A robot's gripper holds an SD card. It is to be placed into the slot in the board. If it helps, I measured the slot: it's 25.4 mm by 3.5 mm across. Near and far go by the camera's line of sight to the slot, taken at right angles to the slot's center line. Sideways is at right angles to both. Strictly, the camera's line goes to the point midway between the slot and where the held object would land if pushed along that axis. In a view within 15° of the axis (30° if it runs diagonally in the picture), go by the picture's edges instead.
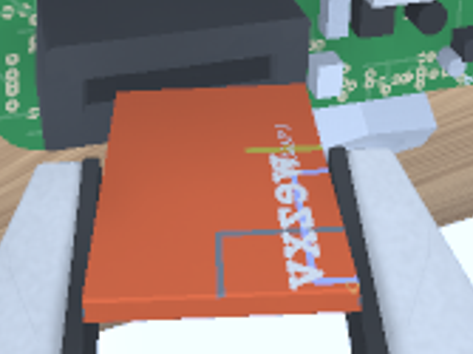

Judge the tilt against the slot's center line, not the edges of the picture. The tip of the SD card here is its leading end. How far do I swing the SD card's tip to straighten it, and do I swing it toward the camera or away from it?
12°, toward the camera
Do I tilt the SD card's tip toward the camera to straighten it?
Yes.
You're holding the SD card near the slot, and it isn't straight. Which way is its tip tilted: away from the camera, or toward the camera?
away
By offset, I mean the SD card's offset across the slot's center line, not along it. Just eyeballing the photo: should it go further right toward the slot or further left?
It should go further left.
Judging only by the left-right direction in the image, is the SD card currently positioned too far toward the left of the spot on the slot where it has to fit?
No
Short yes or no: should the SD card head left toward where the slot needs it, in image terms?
Yes
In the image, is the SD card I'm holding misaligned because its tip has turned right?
Yes
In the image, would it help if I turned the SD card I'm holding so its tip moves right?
No
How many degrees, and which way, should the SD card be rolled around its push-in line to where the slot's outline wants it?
5° clockwise.
